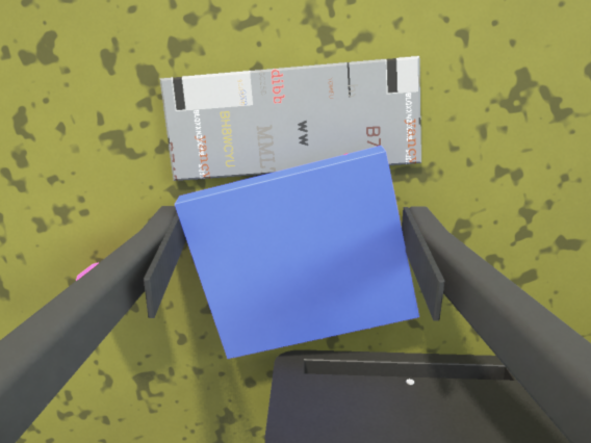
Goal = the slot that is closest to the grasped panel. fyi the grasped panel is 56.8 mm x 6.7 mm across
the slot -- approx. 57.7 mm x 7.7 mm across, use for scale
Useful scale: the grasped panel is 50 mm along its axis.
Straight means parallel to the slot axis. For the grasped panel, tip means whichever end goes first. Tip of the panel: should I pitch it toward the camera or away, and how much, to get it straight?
Toward, 7°

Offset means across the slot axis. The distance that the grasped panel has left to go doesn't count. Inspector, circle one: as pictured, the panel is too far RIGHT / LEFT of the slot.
Left

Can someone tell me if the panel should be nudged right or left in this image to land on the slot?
It should be nudged right.

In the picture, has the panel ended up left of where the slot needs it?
Yes

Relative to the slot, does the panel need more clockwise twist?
Yes.

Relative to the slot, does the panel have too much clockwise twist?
No.

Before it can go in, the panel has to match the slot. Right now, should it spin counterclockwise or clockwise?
clockwise

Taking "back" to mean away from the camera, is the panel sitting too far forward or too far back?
too far back

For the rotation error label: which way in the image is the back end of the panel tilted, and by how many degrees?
Left, 14°

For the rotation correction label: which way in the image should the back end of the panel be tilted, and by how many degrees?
Right, 14°
